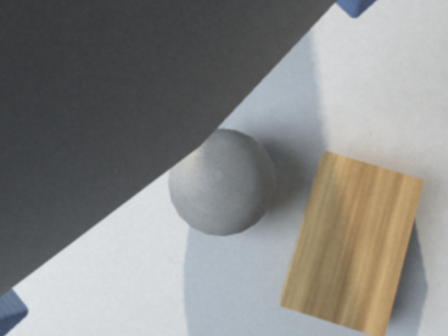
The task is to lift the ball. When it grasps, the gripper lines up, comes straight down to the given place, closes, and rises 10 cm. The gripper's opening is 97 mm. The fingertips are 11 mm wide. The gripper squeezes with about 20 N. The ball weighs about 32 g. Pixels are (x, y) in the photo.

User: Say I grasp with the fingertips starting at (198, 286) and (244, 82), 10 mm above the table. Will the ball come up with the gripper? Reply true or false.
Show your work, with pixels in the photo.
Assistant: Way in: clear.
The fingers overlap it by 36 mm from their tips.
Width at the pads: 46 mm
Once gripped, the pads press on it head-on.
Weight: about 32 g
Center of mass: (222, 181), 2 mm horizontally from the middle of where it's gripped
The pads can hold that.
Answer: true
